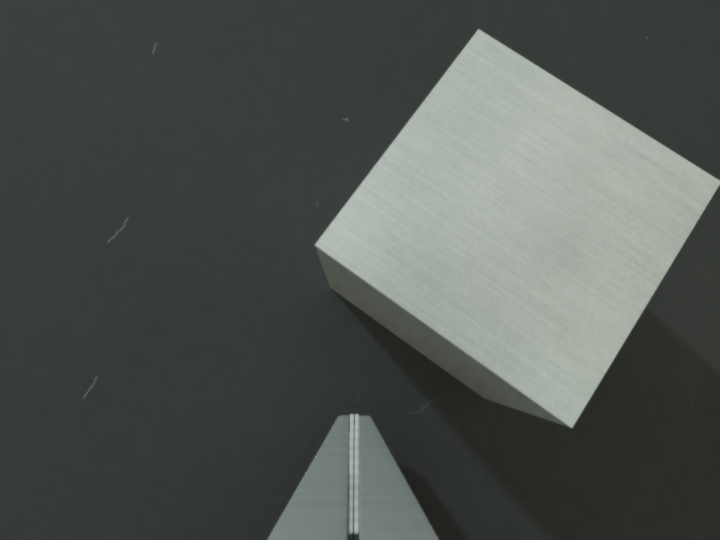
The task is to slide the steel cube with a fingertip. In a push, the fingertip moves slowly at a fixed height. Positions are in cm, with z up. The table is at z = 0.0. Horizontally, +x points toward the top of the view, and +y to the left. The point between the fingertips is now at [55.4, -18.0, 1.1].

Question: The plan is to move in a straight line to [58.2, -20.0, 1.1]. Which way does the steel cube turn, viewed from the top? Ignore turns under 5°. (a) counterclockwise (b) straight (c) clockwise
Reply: b
